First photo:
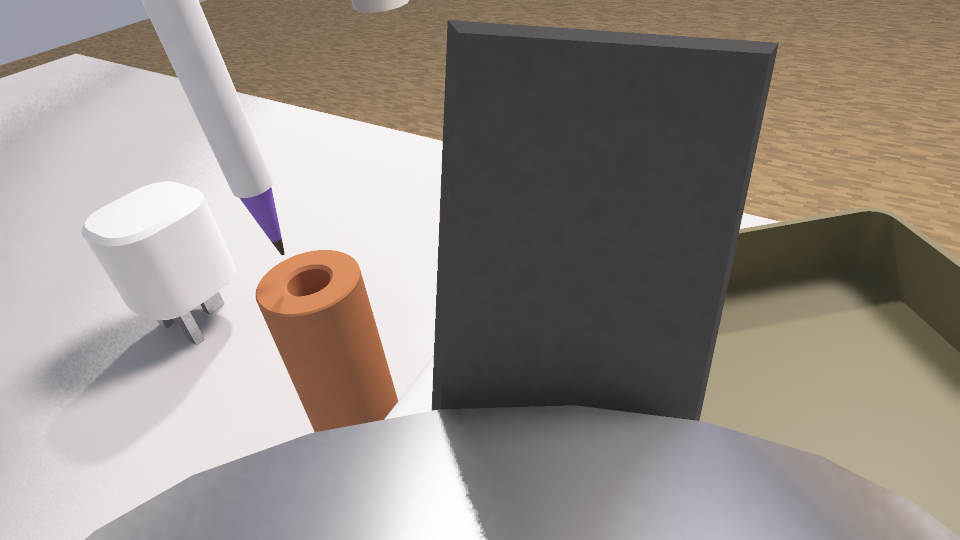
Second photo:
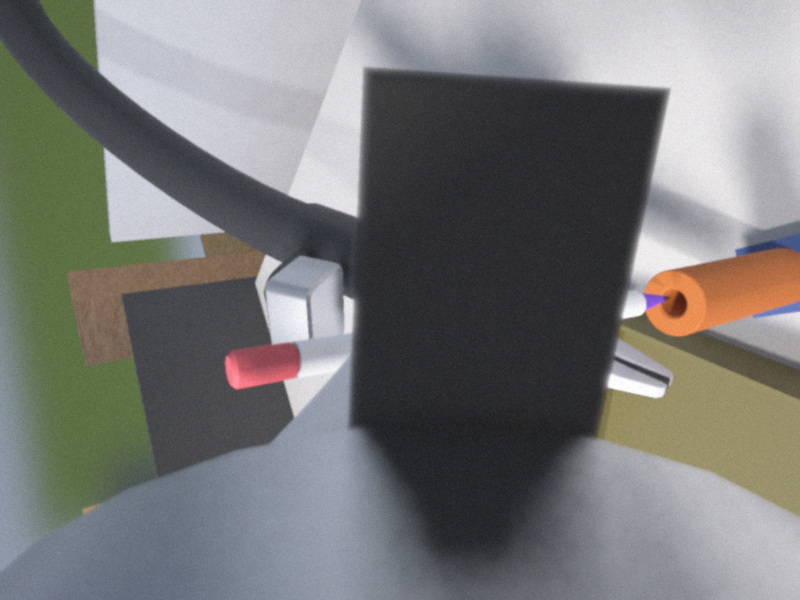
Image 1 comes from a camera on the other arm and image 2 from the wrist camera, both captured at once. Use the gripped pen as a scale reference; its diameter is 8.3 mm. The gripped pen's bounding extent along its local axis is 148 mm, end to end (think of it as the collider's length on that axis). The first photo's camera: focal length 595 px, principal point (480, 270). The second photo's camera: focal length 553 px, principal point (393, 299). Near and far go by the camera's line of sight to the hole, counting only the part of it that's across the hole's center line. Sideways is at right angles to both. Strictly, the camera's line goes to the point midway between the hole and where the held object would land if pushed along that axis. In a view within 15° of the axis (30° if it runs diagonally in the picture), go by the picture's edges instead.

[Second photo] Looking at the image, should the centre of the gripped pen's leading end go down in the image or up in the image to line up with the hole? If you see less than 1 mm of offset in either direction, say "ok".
Down
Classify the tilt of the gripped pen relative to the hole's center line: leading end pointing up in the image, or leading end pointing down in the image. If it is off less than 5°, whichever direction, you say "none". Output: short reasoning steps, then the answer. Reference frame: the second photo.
Leading end at (669, 297)
50 mm back along its center line: (563, 315)
If it were straight, that would be at (564, 322)
The difference has a component of 7.2 px up in the image
At about 3.37 px/mm, that's 7.2 / 3.37 = 2.1 mm
Its rear end leans asin(2.1 / 50) = 2° that way, so its leading end points down in the image
=> none
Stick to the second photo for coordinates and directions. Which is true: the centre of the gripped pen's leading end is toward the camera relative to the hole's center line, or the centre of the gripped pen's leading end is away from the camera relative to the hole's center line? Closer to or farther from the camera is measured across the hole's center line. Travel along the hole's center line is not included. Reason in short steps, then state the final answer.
The second photo: leading end at (669, 297), hole at (672, 303)
The first photo: leading end at (283, 254), hole at (307, 279)
Let g be the gap along the axis, d the offset away from the second photo's camera, and s the offset downward in the second photo
s ≈ -2.2 mm
In the second photo it looks 0.5 mm out along the axis: 0.57 g + 0.82 d + 0.01 s = 0.5
In the first photo it looks 7.1 mm out along the axis: 0.82 g - 0.55 d + 0.15 s = 7.1
Solving: g = 6.5 mm, d = -3.9 mm
=> Toward
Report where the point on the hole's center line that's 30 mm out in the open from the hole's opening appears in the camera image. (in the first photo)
(264, 160)
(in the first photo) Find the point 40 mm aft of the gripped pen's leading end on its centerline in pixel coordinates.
(205, 80)
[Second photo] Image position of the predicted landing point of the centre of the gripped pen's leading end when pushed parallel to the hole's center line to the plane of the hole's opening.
(680, 294)
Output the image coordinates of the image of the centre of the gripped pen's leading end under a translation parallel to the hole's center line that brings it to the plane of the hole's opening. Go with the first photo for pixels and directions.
(291, 276)
